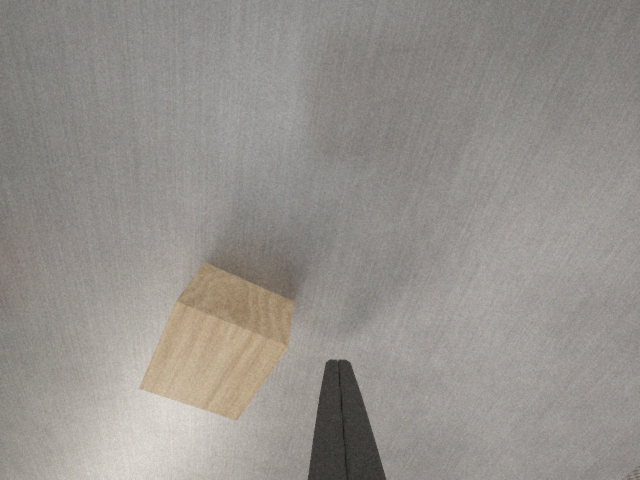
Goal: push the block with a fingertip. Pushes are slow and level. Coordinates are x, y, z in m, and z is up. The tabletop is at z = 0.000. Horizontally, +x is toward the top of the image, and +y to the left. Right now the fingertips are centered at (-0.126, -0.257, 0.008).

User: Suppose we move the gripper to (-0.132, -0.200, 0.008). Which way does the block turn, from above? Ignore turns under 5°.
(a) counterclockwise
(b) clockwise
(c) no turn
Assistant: b
